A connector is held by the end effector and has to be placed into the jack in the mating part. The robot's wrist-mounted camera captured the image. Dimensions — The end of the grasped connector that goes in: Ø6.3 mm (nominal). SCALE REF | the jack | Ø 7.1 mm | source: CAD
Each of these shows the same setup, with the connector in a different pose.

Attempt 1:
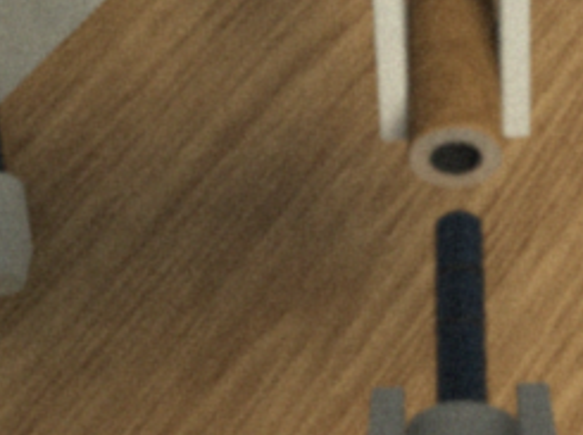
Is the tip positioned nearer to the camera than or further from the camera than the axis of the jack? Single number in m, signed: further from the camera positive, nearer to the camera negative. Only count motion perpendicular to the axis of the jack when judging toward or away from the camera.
0.0037
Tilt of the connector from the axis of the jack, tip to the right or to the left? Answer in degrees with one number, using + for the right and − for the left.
0.7
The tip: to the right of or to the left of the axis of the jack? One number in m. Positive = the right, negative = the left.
0.0001
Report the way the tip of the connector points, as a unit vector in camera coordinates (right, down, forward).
[-0.02, -0.82, 0.57]
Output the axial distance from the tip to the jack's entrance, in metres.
0.0073 m

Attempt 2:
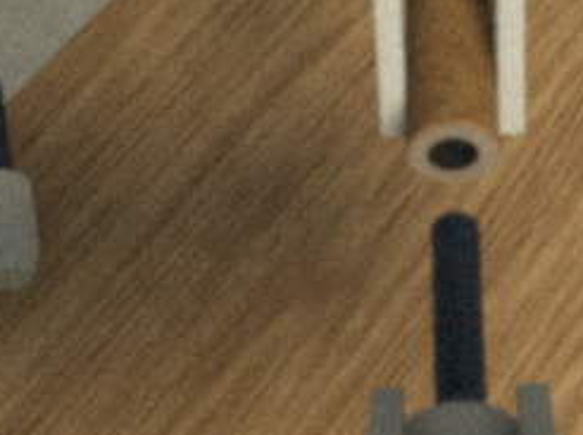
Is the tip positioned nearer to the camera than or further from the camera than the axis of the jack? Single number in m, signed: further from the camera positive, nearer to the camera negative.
0.0000
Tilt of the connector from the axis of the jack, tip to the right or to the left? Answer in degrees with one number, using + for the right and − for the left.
0.0
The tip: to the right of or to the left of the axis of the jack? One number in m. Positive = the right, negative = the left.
0.0000
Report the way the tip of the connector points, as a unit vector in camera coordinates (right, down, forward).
[-0.04, -0.82, 0.58]
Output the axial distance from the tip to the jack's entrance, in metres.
0.0112 m

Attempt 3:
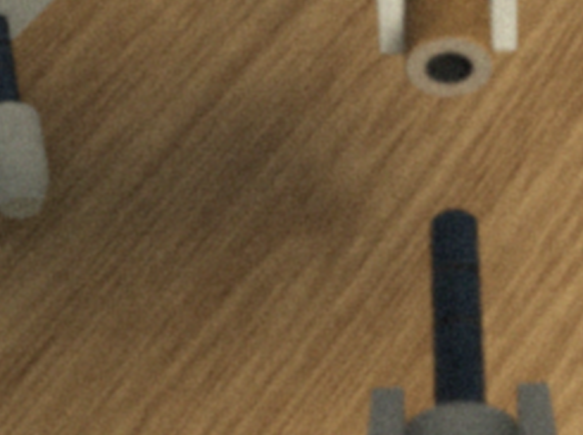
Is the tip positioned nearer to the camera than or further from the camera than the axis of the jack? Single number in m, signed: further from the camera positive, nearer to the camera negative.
-0.0017
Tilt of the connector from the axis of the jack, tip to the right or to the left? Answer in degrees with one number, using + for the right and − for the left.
0.0
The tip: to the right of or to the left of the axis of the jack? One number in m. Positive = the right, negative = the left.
-0.0001
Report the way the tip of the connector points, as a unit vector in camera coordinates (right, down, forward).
[-0.04, -0.83, 0.56]
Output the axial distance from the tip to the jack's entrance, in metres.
0.0273 m

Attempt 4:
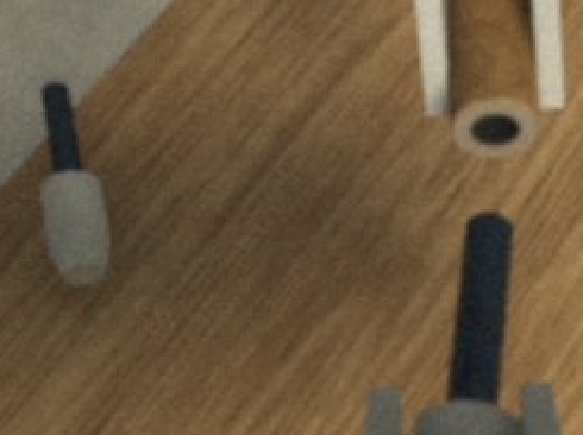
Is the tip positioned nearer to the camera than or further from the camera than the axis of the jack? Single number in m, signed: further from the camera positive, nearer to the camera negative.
-0.0031
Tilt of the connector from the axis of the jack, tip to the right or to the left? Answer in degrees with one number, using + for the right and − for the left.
6.9
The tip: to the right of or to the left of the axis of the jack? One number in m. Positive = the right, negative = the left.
-0.0013
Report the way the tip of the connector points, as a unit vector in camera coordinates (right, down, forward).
[0.09, -0.81, 0.58]
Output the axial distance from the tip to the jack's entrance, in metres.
0.0182 m

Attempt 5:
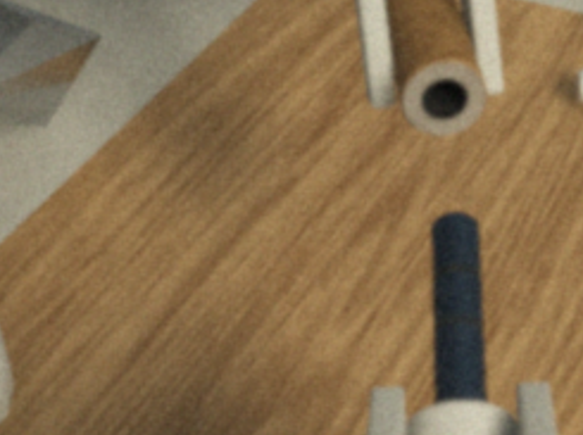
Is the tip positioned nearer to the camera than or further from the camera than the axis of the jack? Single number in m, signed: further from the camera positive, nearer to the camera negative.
0.0015
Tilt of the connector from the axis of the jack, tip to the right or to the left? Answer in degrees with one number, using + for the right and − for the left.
11.5
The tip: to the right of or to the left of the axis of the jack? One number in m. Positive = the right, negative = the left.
-0.0034
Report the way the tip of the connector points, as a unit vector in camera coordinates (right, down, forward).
[-0.04, -0.82, 0.58]
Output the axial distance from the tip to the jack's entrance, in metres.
0.0267 m

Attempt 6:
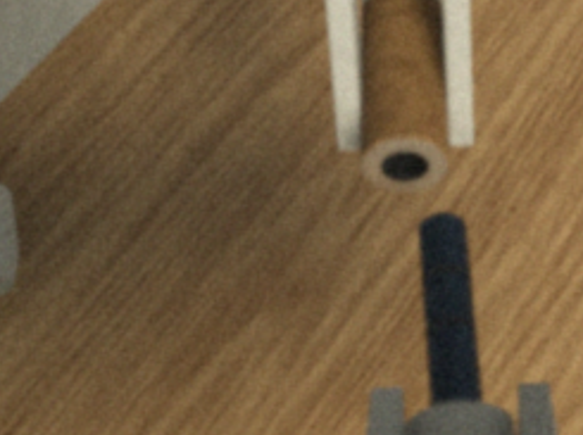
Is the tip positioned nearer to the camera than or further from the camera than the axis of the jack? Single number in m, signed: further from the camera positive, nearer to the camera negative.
-0.0091
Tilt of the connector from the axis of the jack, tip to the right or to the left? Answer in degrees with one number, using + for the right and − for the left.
-2.0
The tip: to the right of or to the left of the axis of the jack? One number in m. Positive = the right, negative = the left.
0.0048
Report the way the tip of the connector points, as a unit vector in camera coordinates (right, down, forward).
[-0.08, -0.81, 0.58]
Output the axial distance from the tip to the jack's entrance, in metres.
0.0168 m

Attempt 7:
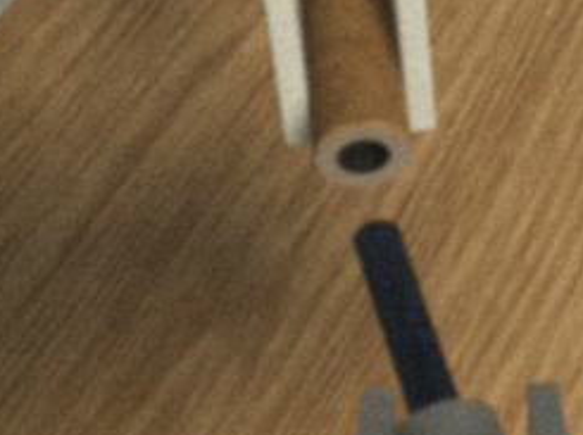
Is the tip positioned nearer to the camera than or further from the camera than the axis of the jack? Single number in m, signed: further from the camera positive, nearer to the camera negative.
0.0065
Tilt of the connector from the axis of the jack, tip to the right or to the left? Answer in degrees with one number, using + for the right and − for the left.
-9.8
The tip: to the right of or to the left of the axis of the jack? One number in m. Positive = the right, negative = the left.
0.0003
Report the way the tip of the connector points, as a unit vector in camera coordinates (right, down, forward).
[-0.31, -0.78, 0.54]
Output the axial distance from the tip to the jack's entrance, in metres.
0.0070 m

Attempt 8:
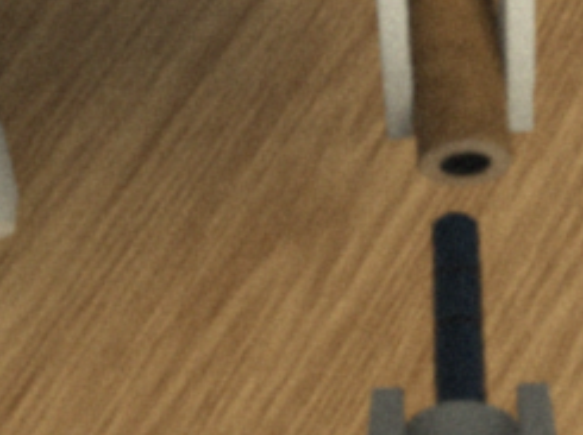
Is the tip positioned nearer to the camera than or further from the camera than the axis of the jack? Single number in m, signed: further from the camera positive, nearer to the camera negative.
0.0000
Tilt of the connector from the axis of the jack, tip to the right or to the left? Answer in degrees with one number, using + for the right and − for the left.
2.7
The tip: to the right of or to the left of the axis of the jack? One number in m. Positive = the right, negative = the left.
-0.0020
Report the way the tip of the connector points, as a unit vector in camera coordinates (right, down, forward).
[-0.04, -0.82, 0.58]
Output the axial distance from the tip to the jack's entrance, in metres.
0.0083 m
